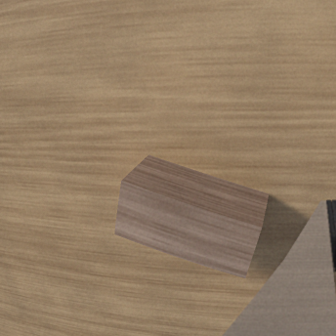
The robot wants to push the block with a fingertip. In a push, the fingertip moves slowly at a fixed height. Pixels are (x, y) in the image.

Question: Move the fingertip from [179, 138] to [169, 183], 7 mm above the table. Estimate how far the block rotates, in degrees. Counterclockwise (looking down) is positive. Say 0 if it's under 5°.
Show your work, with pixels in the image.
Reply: In the image, it goes mostly down.
The center of mass is at [193, 214]. Projected to the push's height, it's at [199, 203].
The push's line passes left of the center of mass.
Pushing down, left of the center of mass, turns it counterclockwise.
Answer: 24
